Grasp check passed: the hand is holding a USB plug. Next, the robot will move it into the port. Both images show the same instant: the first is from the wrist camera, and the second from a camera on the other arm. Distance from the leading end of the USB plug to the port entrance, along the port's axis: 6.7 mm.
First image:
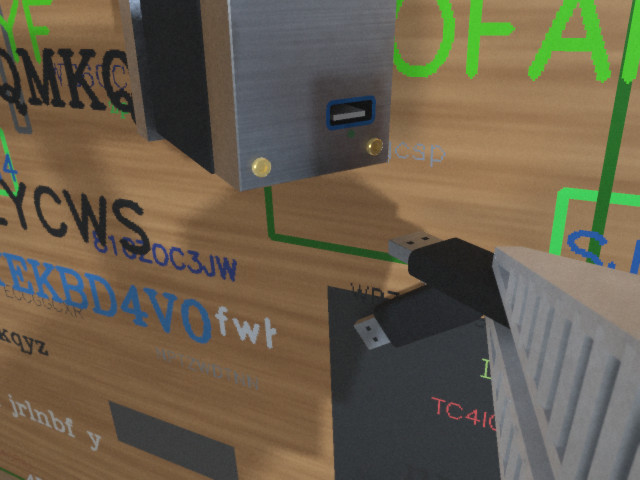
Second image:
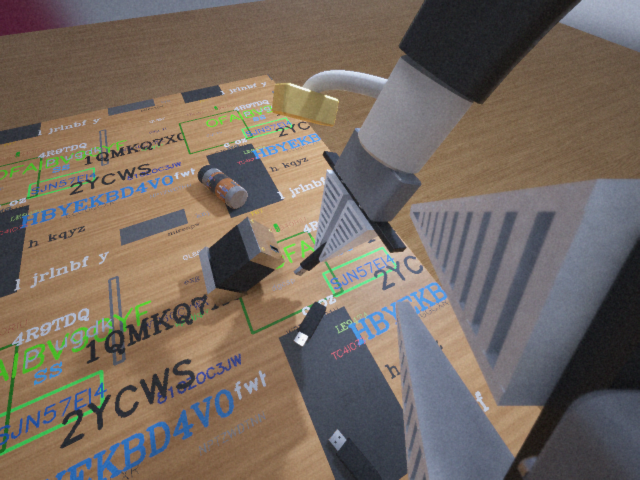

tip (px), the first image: [404, 242]
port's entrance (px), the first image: [351, 112]
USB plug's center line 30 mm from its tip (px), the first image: [484, 279]
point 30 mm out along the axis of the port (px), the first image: [431, 140]
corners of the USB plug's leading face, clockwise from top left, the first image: [387, 239], [421, 230], [420, 244], [387, 254]
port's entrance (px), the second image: [274, 248]
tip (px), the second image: [296, 274]
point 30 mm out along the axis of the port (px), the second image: [293, 234]
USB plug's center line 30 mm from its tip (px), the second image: [316, 257]
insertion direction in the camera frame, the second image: [-0.78, 0.58, 0.24]
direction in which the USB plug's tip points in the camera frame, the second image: [-0.74, 0.64, 0.20]
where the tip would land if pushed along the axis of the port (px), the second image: [292, 277]
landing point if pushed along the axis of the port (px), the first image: [390, 233]
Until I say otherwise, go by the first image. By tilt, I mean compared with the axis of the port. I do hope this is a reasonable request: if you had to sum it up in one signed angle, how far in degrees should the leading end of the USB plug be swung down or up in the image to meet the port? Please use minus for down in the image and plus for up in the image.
+3.9°
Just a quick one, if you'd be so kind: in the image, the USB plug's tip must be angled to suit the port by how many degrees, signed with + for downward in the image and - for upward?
-3.9°
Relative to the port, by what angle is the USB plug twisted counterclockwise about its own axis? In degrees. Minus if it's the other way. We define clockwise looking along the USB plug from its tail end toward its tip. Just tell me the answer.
0.0
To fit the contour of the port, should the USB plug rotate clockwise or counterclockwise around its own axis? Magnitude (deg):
0.0°
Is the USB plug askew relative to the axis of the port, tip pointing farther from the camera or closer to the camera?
farther
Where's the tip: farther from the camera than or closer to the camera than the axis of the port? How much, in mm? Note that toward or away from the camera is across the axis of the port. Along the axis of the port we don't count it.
farther, 31.7 mm
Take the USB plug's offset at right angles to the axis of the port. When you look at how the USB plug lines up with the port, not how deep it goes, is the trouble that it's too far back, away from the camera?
Yes
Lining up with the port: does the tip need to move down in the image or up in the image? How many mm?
up, 24.7 mm
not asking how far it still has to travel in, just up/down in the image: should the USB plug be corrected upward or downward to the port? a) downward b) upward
b
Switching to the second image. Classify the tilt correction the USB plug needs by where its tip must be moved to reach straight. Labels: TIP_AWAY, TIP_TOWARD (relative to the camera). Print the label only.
TIP_AWAY
